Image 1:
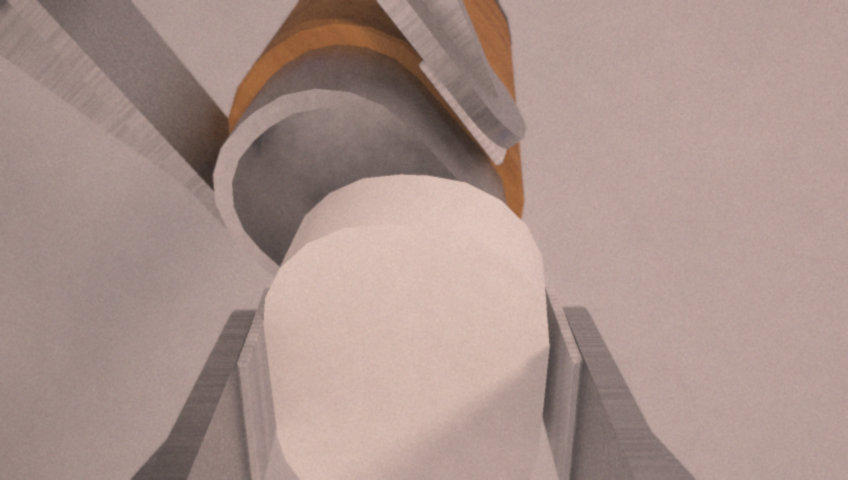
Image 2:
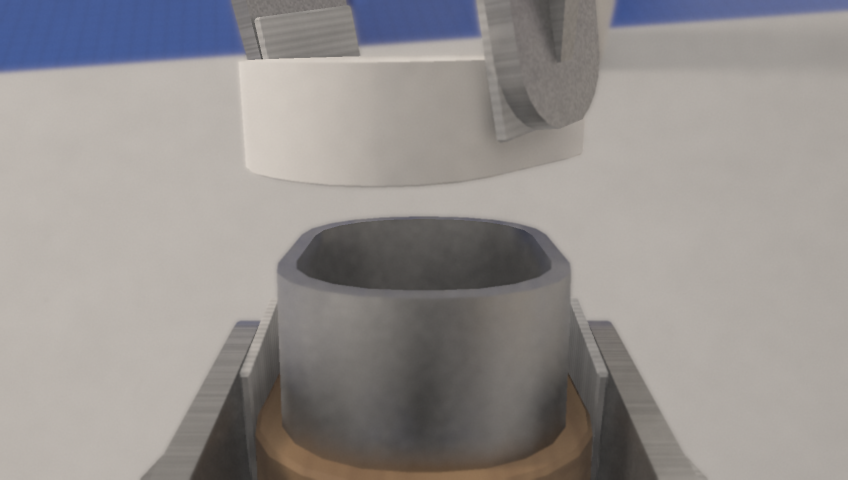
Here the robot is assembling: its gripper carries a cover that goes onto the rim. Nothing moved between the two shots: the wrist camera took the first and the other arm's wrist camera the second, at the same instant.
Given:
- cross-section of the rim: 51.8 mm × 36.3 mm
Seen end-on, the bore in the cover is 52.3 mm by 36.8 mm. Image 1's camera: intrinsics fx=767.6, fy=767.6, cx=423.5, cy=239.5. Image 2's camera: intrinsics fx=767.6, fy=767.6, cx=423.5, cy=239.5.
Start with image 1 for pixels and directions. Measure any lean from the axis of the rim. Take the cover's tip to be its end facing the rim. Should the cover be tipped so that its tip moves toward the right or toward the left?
Its tip should move toward the left.
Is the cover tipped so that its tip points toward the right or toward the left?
Its tip points toward the right.
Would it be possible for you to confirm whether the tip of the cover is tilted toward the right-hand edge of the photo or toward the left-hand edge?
It is tilted toward the right-hand edge.
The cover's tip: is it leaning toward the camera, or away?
away
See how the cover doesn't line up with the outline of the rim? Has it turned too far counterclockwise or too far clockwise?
clockwise
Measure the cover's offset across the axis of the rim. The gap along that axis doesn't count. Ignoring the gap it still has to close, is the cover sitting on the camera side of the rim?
No
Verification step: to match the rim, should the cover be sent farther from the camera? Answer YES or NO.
NO
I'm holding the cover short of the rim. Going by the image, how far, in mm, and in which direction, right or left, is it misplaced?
11 mm, right
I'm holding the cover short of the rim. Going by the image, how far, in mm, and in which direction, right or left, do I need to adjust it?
11 mm, left
